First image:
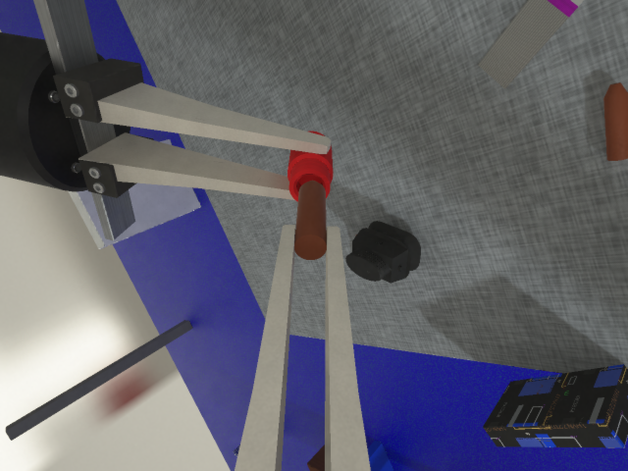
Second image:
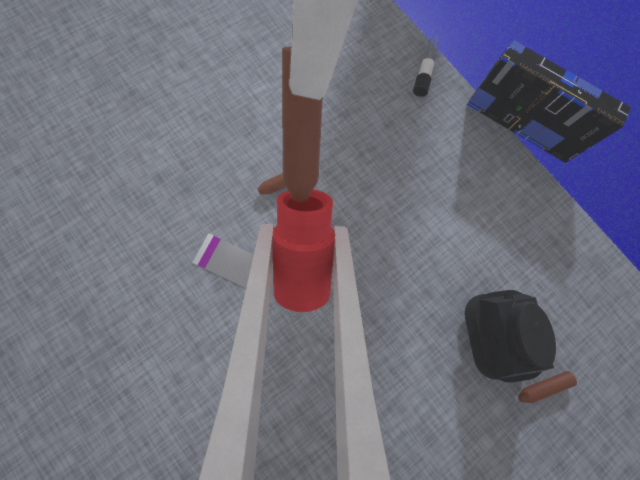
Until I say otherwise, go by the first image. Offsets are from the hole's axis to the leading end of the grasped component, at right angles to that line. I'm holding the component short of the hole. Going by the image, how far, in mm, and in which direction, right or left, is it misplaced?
1.1 mm, right

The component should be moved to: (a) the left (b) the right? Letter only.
a

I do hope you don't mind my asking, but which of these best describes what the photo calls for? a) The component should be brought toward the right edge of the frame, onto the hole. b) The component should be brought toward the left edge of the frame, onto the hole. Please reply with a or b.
b

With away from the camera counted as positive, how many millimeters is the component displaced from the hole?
-1.5 mm

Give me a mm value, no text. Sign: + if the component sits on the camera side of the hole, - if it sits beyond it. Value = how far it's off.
1.5
